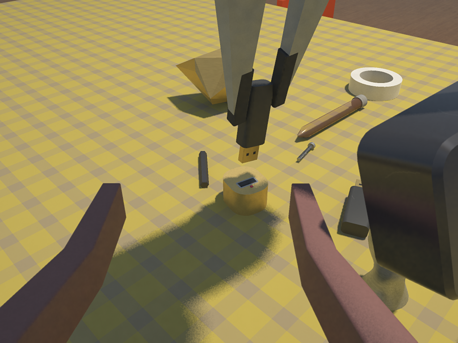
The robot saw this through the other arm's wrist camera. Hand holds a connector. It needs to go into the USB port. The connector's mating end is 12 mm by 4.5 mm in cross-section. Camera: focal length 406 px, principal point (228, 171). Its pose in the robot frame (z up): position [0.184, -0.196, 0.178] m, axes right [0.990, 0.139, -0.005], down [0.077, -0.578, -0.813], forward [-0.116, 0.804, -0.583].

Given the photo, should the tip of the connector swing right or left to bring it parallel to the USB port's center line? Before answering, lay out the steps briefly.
Tip at (247, 160)
50 mm back along its center line: (259, 82)
If it were straight, that would be at (249, 85)
The difference has a component of 9.7 px right
At about 1.8 px/mm, that's 9.7 / 1.8 = 5.4 mm
Its top leans asin(5.4 / 50) = 6° that way, so its tip points left
So: Right
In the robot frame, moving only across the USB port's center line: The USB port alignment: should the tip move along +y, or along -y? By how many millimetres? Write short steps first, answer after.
Move right ≈ 0.1 mm, along [1.00, 0.09, 0.00]
Move to the far side ≈ 0.8 mm, along [-0.09, 1.00, 0.00]
y: 0.1 × 0.09 + 0.8 × 1.0 = 0.8 mm
So: 0.8 mm +y
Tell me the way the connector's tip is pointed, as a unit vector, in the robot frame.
[-0.10, -0.10, -0.99]
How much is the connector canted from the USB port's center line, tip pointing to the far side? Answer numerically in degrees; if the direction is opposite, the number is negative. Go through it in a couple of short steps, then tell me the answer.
Tip at (247, 160)
50 mm back along its center line: (259, 82)
If it were straight, that would be at (249, 85)
The difference has a component of 3.2 px to the far side
At about 0.73 px/mm, that's 3.2 / 0.73 = 4.4 mm
Its top leans asin(4.4 / 50) = 5° that way, so its tip points to the near side
So: -5
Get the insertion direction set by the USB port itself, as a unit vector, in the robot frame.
[0.00, 0.00, -1.00]
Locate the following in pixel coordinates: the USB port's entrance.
(247, 182)
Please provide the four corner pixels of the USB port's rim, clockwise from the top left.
(237, 183), (253, 177), (257, 181), (241, 187)
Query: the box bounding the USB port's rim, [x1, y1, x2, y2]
[237, 177, 257, 187]
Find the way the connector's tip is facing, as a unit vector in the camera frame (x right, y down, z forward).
[-0.11, 0.85, 0.51]
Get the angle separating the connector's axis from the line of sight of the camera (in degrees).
61
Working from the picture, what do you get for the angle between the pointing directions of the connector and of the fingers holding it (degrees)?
24
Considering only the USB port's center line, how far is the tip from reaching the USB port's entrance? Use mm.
18.1 mm
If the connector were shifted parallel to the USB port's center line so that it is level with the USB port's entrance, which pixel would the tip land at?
(247, 183)
